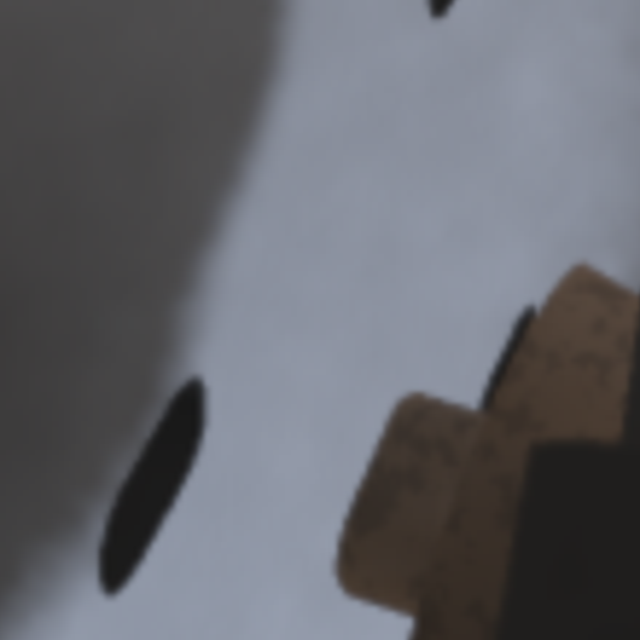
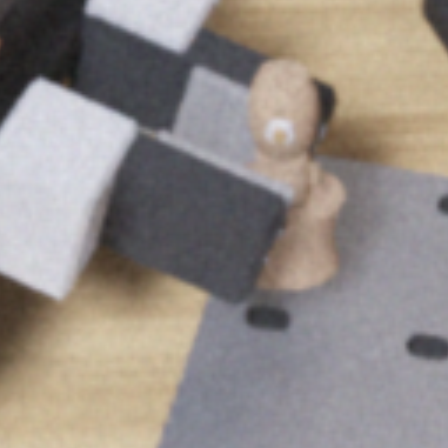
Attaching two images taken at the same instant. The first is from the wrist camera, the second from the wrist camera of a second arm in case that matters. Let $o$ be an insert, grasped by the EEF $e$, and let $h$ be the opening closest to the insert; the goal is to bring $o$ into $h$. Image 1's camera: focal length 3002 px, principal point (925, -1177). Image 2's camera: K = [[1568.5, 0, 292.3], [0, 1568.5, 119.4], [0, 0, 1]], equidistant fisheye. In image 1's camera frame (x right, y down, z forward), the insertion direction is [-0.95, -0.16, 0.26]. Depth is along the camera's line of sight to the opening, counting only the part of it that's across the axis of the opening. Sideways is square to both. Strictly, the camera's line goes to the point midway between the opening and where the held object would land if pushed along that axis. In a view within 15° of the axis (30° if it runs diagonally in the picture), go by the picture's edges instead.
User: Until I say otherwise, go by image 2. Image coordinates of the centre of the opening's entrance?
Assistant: (267, 318)

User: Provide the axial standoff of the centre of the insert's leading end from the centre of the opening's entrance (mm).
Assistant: 8.9

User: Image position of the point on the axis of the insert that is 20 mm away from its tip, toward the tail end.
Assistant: (280, 194)

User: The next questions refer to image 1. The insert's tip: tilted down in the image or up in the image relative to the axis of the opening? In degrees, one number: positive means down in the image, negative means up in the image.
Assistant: 1

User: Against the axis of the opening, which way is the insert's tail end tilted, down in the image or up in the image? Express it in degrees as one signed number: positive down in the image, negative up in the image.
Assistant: -1

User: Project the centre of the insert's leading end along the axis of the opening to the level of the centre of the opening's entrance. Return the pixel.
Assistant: (168, 421)

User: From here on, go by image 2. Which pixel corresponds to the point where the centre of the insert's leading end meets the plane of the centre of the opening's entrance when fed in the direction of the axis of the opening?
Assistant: (278, 311)

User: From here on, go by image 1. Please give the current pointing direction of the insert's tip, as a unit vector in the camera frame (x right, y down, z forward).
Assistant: [-0.96, -0.15, 0.24]

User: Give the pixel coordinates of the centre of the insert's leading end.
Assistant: (376, 490)

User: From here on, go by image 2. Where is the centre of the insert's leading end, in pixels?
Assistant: (278, 277)

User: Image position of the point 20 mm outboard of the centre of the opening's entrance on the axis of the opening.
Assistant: (267, 239)

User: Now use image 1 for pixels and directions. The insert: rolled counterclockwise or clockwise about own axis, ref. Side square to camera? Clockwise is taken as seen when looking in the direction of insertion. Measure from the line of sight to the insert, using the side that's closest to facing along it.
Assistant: clockwise

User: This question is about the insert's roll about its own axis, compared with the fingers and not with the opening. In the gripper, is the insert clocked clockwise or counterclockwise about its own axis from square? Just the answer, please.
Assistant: counterclockwise

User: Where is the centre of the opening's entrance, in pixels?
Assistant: (154, 484)
